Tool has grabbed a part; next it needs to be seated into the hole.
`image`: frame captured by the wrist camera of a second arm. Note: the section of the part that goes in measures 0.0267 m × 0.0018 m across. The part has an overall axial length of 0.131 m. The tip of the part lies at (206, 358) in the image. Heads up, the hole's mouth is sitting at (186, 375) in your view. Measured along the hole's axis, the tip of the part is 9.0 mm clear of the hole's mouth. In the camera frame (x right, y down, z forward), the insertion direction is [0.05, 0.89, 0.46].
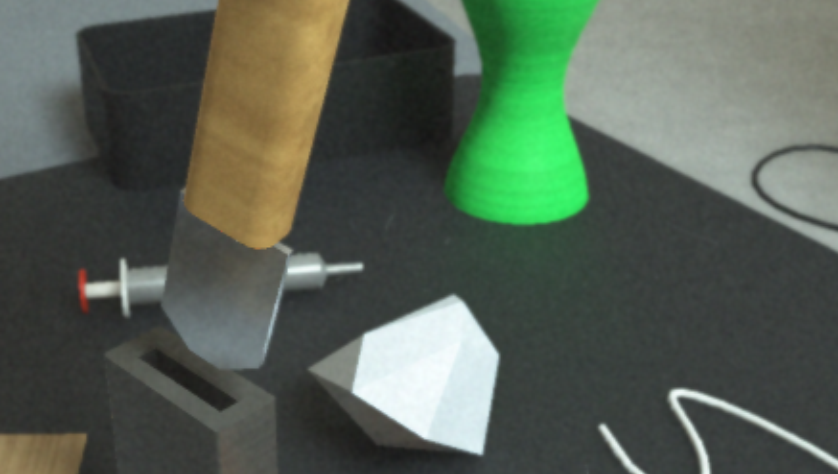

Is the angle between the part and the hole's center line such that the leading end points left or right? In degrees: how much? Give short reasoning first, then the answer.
Leading end at (206, 358)
50 mm back along its center line: (242, 187)
If it were straight, that would be at (191, 154)
The difference has a component of 46.7 px right
At about 5.0 px/mm, that's 46.7 / 5.0 = 9.3 mm
Its tail end leans asin(9.3 / 50) = 11° that way, so its leading end points left
Final answer: 11 degrees left

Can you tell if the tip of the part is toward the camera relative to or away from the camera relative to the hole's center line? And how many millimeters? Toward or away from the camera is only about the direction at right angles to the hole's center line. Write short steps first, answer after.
Leading end at (206, 358), hole at (186, 375)
Gap along the axis ≈ 9.0 mm
Pushed straight in, it lands at (208, 391)
Its miss has a component of 17.8 px toward the camera
Scale that way ≈ 2.55 px/mm
Offset = 17.8 / 2.55 = 7.0 mm
Final answer: 7.0 mm toward

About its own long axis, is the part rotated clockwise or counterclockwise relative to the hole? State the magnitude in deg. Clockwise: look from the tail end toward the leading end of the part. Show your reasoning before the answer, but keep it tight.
Across its leading end, its midline runs from (190, 348) to (221, 368)
Matched to the hole, that would run from (194, 346) to (218, 371)
So it's rolled about 14° counterclockwise
Final answer: 14 degrees counterclockwise

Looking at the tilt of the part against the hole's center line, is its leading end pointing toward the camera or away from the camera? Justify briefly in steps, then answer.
If it were straight, the part would be seen about 56° from end-on
It's seen about 43° from end-on
Its tail end leans 56 - 43 = 13° toward the camera, so its leading end points away from the camera
Final answer: Away

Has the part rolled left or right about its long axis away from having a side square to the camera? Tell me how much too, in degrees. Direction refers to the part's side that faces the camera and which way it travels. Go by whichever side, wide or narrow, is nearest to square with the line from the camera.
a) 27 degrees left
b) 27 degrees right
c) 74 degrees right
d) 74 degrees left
a
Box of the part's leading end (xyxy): [189, 347, 222, 369]
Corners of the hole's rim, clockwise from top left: (137, 354), (155, 345), (238, 398), (220, 408)
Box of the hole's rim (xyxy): [137, 345, 238, 408]
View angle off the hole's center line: 55 degrees
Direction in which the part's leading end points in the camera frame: [-0.16, 0.75, 0.64]
